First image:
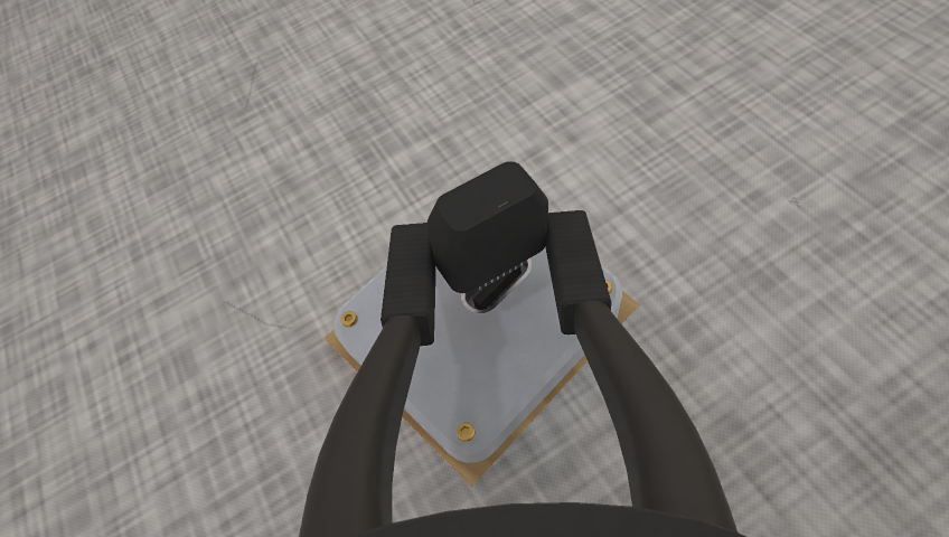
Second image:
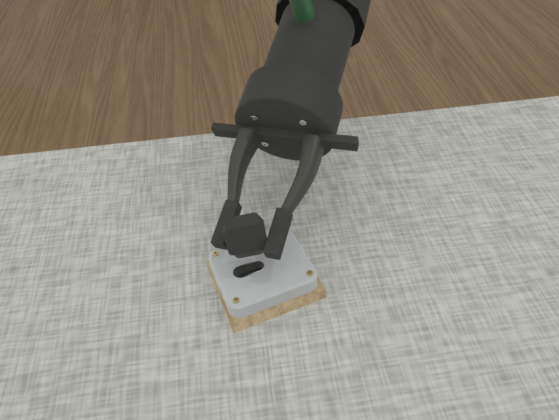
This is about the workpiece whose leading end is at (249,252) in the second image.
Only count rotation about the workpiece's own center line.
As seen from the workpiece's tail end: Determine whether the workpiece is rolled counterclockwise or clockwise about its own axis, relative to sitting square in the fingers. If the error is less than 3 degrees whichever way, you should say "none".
Counterclockwise
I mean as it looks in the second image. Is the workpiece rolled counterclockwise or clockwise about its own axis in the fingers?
Counterclockwise
